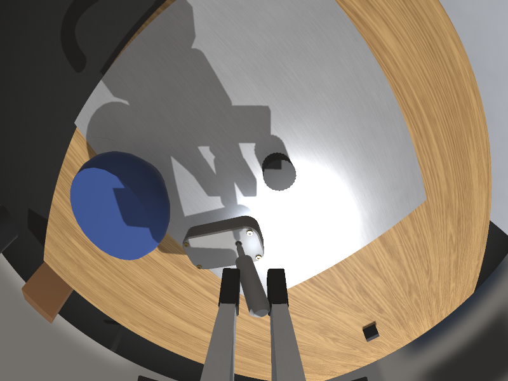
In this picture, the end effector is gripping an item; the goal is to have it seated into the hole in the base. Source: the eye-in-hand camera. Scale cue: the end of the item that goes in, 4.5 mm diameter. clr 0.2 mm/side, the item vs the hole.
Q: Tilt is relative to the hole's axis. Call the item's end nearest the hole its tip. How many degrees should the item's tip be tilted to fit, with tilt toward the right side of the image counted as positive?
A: 14°

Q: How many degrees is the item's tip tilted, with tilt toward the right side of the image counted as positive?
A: -14°

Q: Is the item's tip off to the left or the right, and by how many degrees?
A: The left, 14°

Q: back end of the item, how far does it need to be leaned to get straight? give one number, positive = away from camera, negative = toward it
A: +5°
